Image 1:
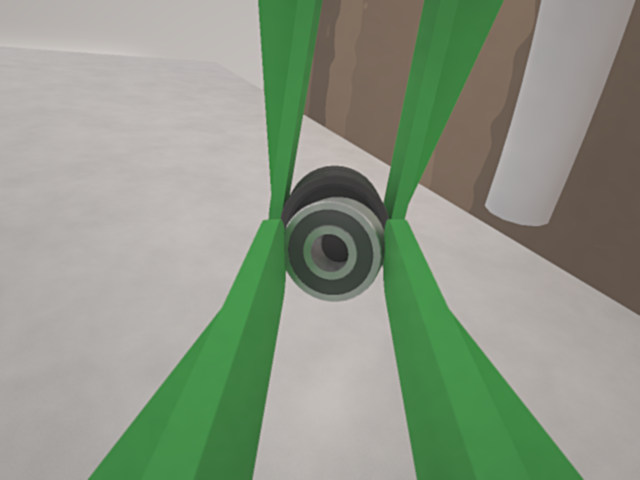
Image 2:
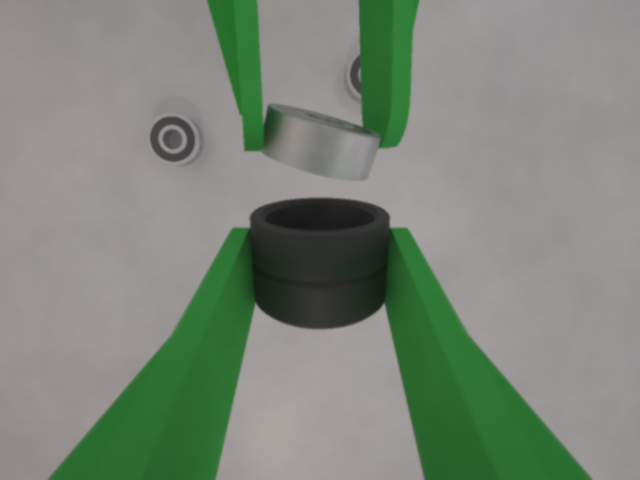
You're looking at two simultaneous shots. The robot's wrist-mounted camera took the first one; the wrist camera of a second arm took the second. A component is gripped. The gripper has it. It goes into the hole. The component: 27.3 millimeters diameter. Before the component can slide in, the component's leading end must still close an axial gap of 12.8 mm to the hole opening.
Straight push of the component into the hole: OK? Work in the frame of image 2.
No. Swing the component's rear end 15.1° left and 3.3° away from the camera, pivoting on its leading end. Shift the component 1 mm right. Then slide it straight in.
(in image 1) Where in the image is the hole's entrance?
[334, 230]
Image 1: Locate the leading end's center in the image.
[338, 244]
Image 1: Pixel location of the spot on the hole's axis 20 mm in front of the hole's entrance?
[334, 252]
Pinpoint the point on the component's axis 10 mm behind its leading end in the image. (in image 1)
[329, 253]
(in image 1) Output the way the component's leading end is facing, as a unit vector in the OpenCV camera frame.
[0.28, -0.20, 0.94]
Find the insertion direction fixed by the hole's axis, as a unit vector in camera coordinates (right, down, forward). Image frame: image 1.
[0.03, -0.31, 0.95]
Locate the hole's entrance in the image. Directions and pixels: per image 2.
[319, 212]
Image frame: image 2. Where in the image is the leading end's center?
[314, 161]
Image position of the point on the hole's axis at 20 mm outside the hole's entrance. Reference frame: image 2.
[319, 130]
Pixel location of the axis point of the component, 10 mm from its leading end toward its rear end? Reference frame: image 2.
[325, 120]
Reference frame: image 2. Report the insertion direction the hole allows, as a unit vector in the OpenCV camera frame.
[0.00, 0.95, 0.33]
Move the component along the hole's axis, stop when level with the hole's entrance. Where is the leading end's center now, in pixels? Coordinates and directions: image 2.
[314, 212]
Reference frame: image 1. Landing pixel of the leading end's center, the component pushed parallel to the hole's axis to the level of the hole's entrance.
[338, 231]
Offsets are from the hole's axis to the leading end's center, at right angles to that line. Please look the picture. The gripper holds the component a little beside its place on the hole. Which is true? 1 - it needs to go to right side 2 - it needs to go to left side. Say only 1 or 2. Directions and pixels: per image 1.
2
